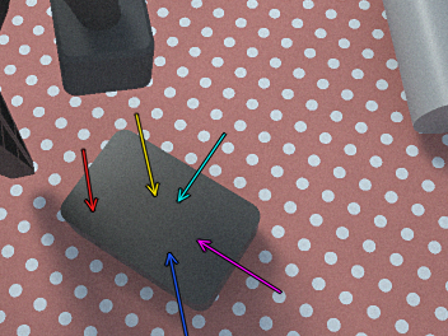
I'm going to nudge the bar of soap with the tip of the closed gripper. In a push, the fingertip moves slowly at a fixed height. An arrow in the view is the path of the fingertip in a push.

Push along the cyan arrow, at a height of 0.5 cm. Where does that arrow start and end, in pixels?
From [224, 134] to [178, 200]

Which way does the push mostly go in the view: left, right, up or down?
down

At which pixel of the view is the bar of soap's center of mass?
[162, 219]

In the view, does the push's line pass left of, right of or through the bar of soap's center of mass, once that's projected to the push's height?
Through it

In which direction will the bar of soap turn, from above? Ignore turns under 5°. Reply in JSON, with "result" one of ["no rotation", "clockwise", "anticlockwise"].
{"result": "no rotation"}
